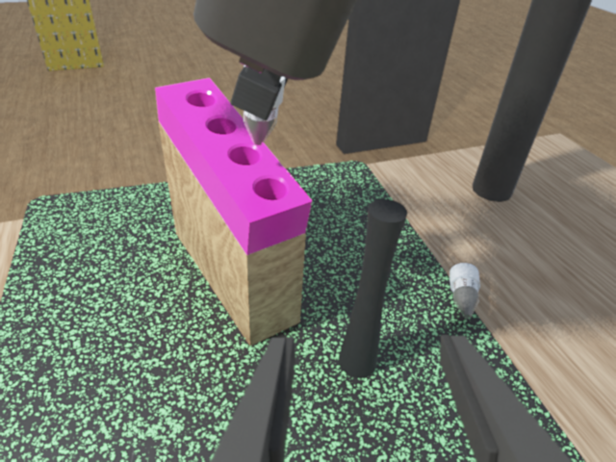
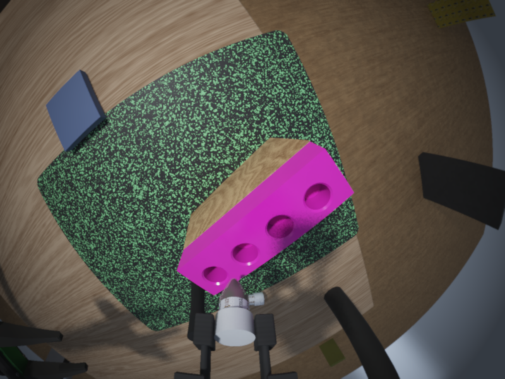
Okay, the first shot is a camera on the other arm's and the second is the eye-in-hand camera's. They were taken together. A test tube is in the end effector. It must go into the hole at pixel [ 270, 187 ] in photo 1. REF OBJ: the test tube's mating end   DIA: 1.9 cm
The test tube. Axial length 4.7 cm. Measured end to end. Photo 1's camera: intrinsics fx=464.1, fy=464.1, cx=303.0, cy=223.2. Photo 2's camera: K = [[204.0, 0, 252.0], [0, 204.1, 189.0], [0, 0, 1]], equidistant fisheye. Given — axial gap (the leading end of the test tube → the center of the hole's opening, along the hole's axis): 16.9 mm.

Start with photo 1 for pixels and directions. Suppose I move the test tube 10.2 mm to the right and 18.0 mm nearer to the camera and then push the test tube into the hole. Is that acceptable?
Yes. It's already straight, so go ahead.
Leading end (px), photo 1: [258, 144]
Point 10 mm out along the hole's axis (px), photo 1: [272, 174]
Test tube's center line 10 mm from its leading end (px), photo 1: [259, 130]
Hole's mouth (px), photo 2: [215, 276]
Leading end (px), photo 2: [234, 280]
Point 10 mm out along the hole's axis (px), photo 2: [214, 284]
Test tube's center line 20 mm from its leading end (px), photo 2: [234, 301]
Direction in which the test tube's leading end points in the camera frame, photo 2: [-0.07, -0.37, 0.93]
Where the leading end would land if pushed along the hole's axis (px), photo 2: [234, 264]
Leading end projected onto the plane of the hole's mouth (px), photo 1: [256, 166]
